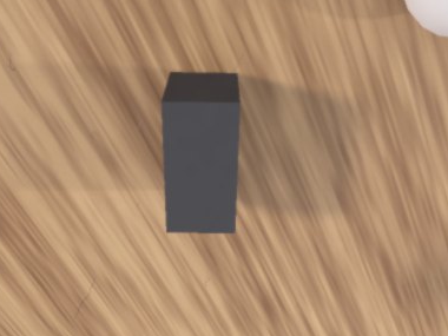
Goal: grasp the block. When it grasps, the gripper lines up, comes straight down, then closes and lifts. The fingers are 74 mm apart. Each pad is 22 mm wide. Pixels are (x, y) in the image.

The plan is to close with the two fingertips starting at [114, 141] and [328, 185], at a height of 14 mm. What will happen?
It's held firmly, and lifts cleanly.
